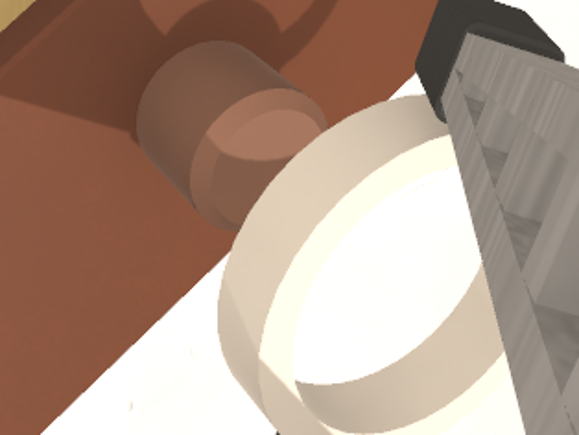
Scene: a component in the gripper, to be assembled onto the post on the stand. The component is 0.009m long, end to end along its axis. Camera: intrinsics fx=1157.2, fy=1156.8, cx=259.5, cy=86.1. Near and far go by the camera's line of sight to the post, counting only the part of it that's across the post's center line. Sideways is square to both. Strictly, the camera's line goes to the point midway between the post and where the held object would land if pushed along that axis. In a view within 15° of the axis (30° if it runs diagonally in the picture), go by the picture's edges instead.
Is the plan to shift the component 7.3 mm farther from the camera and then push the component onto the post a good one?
Yes. It's already straight, so go ahead.

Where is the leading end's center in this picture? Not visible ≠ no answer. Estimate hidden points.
[377, 259]

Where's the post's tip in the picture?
[269, 168]

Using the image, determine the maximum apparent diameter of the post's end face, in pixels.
131 px

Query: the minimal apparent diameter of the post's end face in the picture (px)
96 px

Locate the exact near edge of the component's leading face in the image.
[279, 169]

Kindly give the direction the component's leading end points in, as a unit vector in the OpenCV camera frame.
[-0.50, -0.41, 0.77]

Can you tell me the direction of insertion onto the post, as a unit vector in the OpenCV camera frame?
[-0.50, -0.41, 0.77]

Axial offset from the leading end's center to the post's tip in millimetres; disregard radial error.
29.7 mm

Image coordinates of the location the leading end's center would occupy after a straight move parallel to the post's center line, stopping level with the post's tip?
[241, 135]

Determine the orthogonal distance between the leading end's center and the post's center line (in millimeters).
7.4 mm
